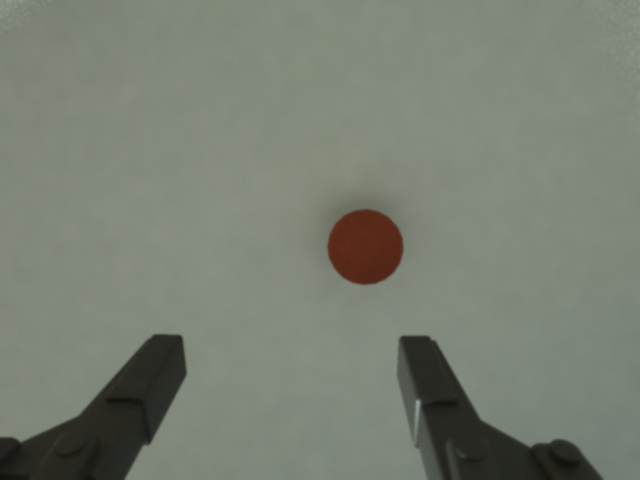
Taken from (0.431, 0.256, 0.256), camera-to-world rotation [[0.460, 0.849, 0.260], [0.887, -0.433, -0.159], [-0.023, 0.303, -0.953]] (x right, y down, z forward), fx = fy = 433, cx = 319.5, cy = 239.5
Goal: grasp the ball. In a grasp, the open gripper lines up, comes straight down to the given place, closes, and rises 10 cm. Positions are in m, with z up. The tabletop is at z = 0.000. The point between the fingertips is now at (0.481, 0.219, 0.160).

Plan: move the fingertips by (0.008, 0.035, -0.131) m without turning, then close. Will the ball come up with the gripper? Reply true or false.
false
